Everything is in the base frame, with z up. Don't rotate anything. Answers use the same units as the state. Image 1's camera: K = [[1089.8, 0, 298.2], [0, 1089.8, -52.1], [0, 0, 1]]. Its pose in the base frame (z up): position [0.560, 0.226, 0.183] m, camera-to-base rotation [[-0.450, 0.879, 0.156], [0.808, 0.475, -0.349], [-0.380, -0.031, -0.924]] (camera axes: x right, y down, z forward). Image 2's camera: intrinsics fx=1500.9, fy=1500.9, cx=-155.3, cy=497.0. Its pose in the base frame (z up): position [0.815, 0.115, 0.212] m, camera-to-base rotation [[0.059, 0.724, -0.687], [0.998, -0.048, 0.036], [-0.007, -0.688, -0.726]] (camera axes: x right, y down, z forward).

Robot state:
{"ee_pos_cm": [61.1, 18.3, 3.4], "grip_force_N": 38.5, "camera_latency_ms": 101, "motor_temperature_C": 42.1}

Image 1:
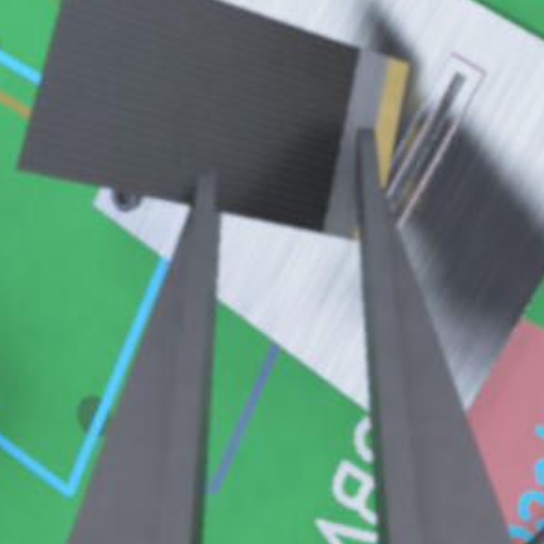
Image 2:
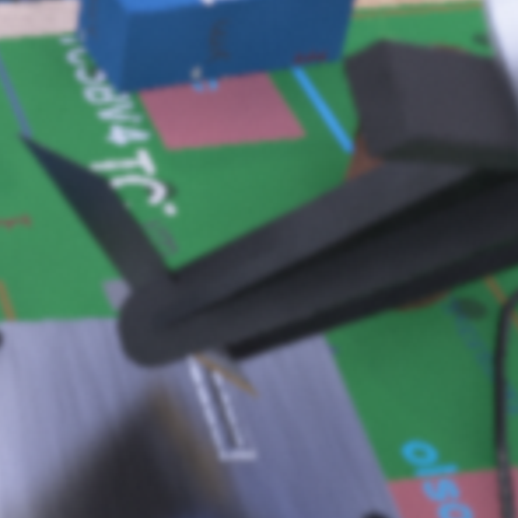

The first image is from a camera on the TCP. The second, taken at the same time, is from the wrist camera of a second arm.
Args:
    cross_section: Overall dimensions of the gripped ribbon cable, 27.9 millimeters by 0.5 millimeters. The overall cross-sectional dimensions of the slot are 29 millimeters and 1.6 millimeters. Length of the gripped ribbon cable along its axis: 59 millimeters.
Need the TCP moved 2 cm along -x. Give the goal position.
[59.1, 18.3, 3.4]
